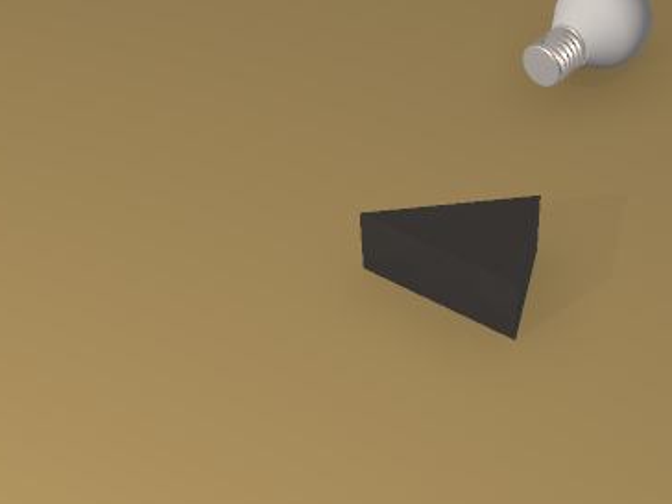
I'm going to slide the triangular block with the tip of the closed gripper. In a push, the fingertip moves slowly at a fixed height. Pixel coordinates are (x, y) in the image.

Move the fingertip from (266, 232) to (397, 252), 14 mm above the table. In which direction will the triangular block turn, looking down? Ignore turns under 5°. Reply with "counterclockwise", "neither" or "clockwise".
neither
